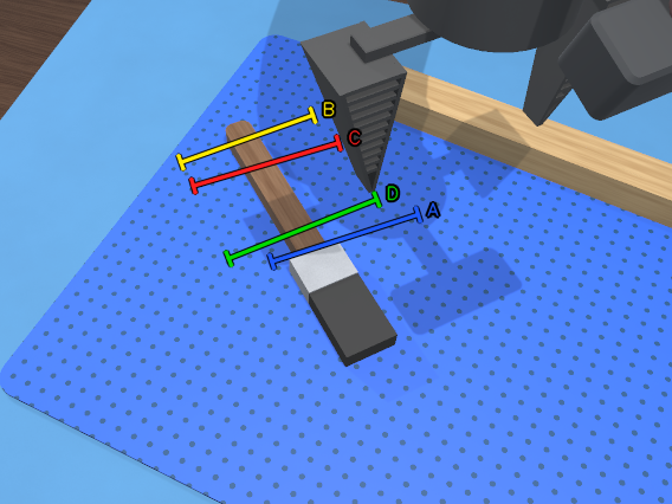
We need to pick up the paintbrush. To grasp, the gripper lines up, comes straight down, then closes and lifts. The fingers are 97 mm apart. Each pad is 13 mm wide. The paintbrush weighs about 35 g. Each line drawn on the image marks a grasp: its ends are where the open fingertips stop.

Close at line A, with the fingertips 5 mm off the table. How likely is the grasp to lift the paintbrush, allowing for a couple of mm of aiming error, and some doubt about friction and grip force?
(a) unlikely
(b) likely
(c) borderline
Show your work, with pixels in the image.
Open fingertips: (271, 261) and (418, 214)
Way in: clear.
The fingers overlap it by 8 mm from their tips.
Width at the pads: 32 mm
Once gripped, the pads press on it about 15° from head-on.
Weight: about 35 g
Center of mass: (305, 243), 6 mm horizontally from the middle of where it's gripped
The pads can hold that.
Answer: b
